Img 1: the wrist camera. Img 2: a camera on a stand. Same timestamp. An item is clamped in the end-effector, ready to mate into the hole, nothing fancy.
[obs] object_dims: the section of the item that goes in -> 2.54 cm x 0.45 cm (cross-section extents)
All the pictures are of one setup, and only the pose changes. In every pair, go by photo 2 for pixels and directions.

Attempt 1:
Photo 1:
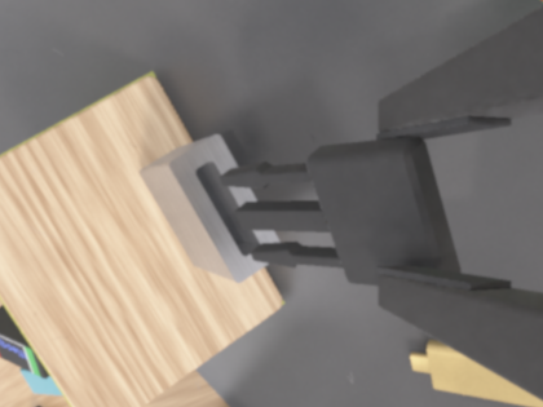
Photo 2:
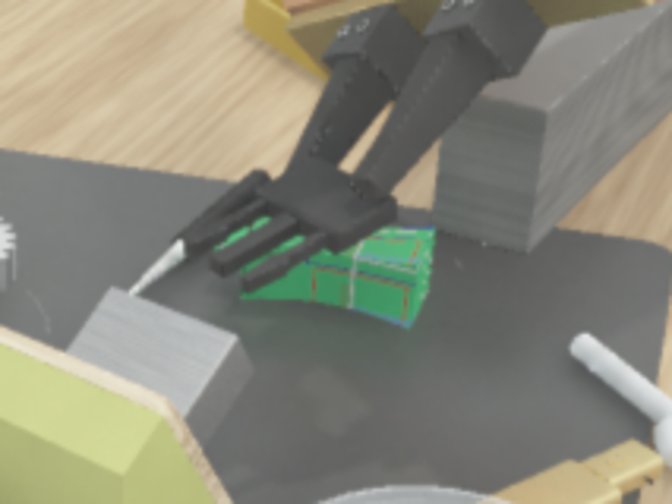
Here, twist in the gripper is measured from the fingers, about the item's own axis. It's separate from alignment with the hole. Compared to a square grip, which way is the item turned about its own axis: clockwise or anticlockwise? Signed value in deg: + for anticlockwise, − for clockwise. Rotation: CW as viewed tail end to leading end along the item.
30
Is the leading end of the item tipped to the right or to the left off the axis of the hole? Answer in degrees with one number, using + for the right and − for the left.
-22
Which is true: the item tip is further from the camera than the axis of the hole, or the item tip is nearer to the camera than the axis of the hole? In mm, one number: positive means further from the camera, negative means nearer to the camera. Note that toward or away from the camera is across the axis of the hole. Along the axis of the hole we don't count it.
-2.1
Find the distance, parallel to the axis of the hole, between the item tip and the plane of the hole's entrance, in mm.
16.8 mm

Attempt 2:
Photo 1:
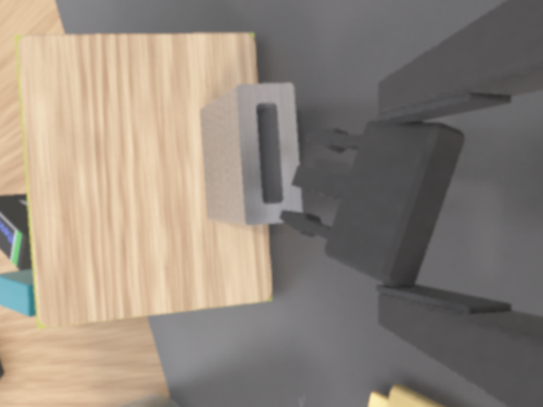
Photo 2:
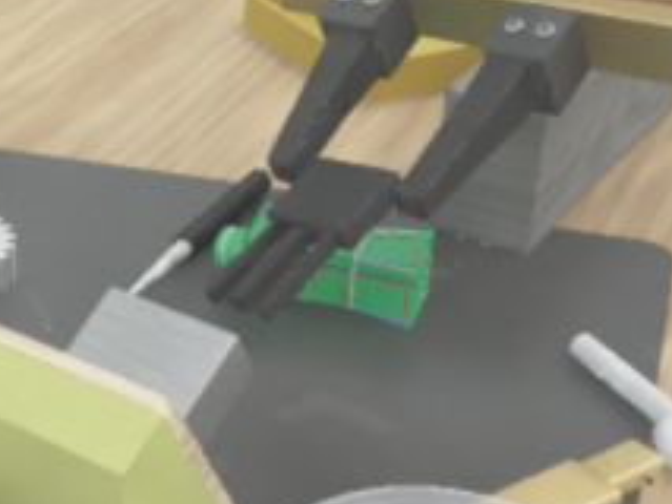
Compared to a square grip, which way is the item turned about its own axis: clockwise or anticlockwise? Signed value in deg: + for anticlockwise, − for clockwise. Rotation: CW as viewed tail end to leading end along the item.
-16
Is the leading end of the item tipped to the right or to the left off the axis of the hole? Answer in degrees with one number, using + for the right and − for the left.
-9
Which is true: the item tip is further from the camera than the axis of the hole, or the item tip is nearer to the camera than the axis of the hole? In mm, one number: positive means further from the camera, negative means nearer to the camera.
-0.9
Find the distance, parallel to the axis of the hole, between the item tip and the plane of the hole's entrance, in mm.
11.9 mm

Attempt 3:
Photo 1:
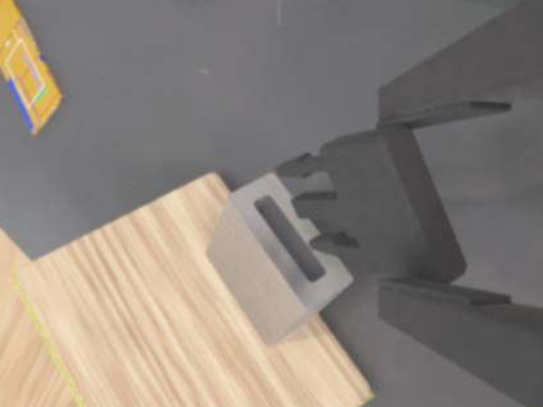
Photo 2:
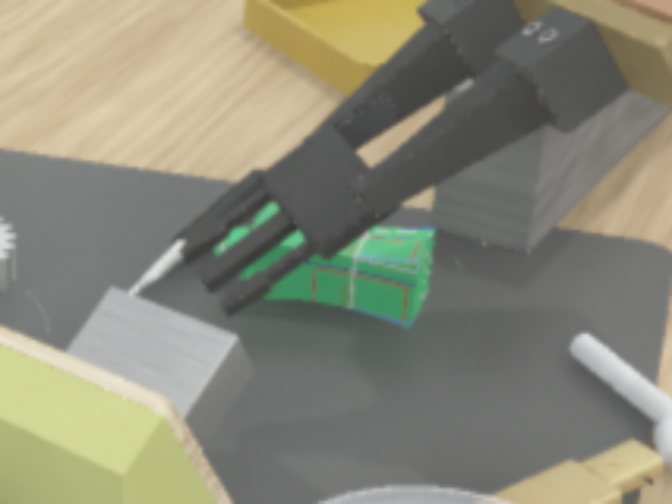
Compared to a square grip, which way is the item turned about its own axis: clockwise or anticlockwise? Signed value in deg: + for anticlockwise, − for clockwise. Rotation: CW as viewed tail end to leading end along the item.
26
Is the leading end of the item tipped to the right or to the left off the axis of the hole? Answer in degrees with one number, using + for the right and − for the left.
-20
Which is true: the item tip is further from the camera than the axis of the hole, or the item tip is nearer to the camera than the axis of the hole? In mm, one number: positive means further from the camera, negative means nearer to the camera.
2.2
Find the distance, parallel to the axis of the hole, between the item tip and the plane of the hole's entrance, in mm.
13.4 mm
